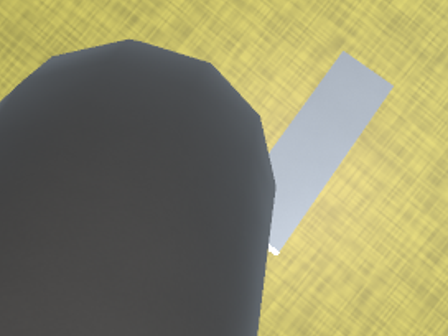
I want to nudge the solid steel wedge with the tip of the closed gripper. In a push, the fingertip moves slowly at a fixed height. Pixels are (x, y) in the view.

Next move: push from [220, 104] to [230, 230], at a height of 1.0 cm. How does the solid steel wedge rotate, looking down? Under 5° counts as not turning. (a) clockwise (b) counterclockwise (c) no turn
b
